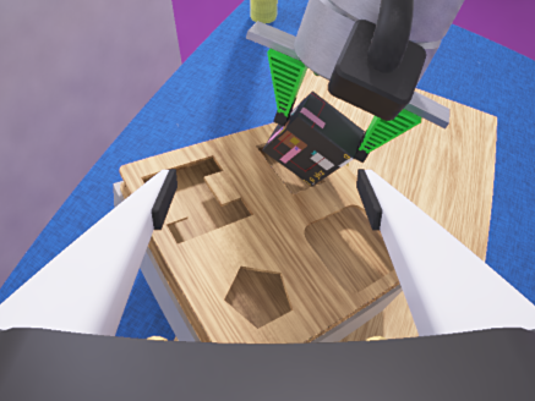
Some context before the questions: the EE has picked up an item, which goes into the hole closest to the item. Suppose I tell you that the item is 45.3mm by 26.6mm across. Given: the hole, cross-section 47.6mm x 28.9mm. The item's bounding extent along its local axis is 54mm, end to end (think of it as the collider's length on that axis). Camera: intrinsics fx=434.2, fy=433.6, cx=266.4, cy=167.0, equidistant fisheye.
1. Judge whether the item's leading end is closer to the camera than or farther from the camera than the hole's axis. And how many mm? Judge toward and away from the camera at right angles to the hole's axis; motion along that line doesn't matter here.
closer, 0.1 mm
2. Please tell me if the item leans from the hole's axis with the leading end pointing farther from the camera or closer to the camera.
farther
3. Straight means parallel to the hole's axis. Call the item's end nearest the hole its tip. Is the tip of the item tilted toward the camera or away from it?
away
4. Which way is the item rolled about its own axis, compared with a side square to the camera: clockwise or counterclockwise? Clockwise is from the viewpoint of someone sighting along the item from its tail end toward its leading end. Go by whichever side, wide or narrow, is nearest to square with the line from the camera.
counterclockwise
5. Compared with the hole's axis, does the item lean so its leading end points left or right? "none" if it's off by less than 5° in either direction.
left
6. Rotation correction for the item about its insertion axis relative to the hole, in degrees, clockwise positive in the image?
+36
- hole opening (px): [290, 163]
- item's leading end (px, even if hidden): [293, 156]
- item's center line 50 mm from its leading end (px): [330, 126]
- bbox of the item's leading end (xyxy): [262, 127, 322, 185]
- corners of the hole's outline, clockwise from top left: [257, 146], [287, 137], [322, 181], [293, 192]
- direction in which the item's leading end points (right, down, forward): [-0.43, 0.37, 0.82]
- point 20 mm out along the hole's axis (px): [298, 145]
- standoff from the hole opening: 8.8 mm
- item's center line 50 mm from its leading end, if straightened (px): [315, 105]
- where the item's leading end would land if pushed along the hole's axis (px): [290, 163]
